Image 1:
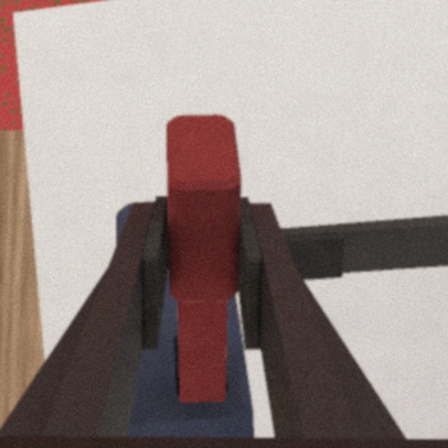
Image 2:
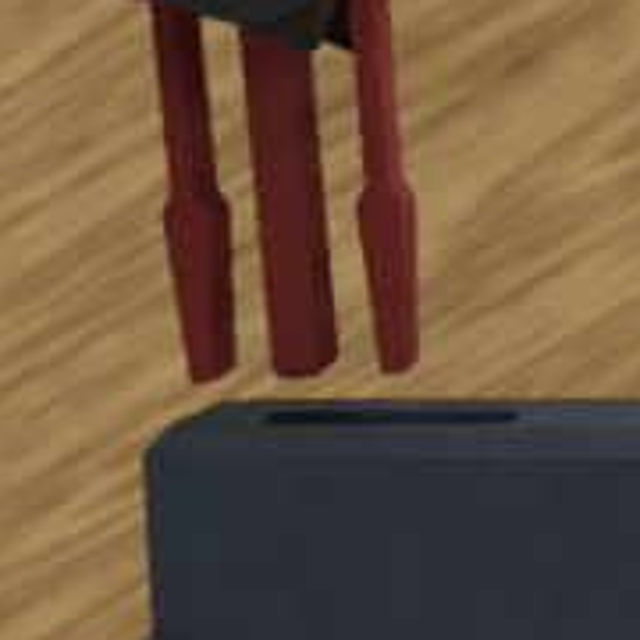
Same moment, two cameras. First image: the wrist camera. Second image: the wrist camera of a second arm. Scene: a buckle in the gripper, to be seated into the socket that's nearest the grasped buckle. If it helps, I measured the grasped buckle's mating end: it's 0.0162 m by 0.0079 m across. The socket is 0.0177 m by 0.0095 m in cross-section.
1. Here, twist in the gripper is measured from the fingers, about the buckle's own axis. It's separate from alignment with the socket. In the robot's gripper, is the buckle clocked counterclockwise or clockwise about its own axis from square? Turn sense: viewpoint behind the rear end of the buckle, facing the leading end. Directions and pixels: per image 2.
counterclockwise
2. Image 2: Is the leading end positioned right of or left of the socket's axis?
left
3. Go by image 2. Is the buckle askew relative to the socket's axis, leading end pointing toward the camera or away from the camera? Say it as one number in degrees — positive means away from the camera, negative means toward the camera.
2
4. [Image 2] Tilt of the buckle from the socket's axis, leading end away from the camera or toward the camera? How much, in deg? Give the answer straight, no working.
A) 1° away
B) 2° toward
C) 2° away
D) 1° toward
C
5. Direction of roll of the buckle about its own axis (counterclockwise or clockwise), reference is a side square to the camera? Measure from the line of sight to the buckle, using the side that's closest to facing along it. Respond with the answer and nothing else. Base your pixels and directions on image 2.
clockwise
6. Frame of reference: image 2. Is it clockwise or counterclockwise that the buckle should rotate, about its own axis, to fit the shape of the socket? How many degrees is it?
1° counterclockwise
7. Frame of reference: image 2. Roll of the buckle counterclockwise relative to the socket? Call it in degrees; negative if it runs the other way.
-1
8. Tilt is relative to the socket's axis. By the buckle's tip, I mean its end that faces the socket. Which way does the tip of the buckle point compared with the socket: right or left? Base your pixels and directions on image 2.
Right
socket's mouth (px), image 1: [200, 363]
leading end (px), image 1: [201, 371]
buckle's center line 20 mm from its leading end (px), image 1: [201, 288]
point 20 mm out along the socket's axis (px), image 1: [194, 279]
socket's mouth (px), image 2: [389, 417]
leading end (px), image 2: [307, 371]
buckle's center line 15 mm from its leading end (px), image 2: [286, 149]
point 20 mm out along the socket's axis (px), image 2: [380, 122]
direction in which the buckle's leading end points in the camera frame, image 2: [0.04, 0.97, 0.26]
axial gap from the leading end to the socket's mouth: 3 mm
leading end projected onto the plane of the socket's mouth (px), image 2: [308, 417]
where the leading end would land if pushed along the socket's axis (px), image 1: [201, 384]
